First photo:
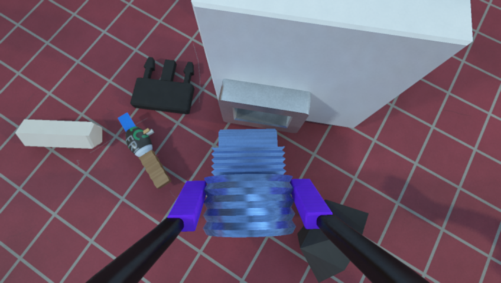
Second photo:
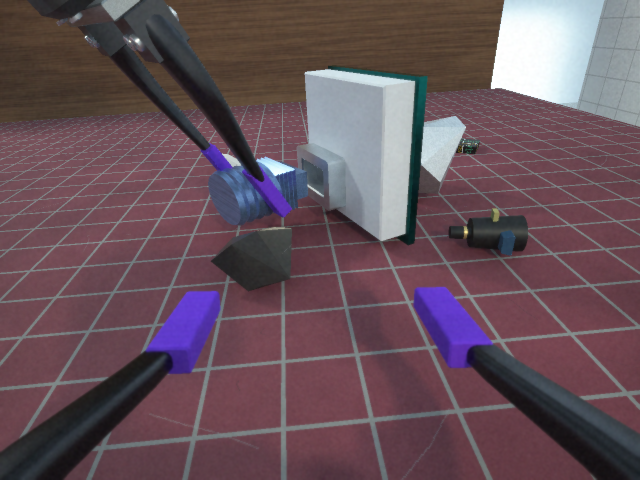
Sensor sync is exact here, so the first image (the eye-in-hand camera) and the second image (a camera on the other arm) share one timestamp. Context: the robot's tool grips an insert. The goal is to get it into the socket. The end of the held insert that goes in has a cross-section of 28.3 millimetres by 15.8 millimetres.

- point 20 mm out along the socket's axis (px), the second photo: [283, 183]
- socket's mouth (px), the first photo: [261, 118]
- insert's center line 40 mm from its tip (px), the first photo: [249, 213]
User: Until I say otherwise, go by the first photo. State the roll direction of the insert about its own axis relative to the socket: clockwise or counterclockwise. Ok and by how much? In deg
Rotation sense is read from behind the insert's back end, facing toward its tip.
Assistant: clockwise, 1°
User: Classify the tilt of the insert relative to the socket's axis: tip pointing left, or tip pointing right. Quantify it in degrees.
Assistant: left, 11°
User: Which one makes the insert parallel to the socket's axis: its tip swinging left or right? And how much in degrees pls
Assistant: right, 11°
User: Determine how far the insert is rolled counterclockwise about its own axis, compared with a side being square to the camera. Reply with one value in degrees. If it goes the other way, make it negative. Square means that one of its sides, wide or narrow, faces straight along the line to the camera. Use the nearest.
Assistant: -1
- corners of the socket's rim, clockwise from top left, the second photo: [301, 159], [322, 171], [323, 196], [303, 182]
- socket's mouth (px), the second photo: [312, 177]
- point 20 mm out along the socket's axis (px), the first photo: [255, 154]
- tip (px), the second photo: [294, 177]
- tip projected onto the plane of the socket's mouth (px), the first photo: [250, 116]
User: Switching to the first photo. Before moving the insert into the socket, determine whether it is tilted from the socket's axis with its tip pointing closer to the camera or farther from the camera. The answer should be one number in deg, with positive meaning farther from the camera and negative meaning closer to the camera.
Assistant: 0
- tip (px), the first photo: [247, 133]
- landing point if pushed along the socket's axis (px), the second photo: [308, 174]
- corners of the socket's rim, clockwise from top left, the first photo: [233, 108], [291, 117], [285, 127], [235, 119]
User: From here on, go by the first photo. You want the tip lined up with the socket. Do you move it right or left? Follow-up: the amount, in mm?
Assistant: right, 5.8 mm
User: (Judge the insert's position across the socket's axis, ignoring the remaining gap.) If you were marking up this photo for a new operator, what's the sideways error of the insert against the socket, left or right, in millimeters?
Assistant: Left, 5.8 mm
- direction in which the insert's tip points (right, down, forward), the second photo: [0.79, -0.33, 0.51]
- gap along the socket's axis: 9.5 mm
